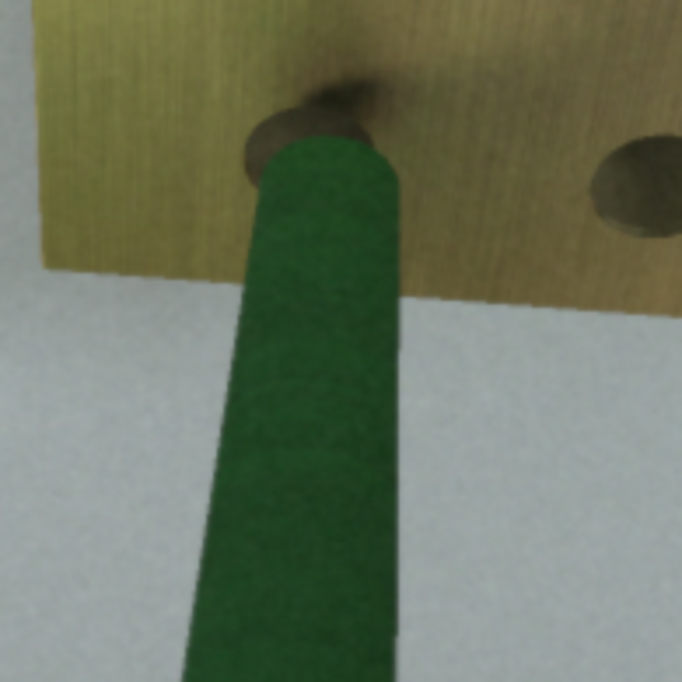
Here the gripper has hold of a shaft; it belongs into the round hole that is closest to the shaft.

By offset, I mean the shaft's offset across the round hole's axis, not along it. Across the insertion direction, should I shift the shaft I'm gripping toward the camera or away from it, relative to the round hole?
I should shift it away from the camera.
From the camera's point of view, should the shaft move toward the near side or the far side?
Toward the far side.
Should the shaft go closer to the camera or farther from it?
Farther
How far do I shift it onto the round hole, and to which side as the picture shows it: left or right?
3 mm to the left
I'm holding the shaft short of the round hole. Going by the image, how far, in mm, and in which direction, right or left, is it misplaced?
3 mm, right
